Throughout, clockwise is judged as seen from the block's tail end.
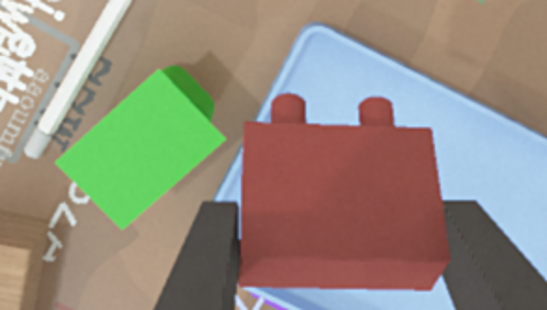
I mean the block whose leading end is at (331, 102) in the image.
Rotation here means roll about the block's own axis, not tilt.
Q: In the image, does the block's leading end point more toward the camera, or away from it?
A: away

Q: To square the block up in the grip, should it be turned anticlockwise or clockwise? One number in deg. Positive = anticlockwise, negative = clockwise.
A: 4.2

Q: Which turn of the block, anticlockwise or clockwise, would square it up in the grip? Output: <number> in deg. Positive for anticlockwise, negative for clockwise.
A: 4.2
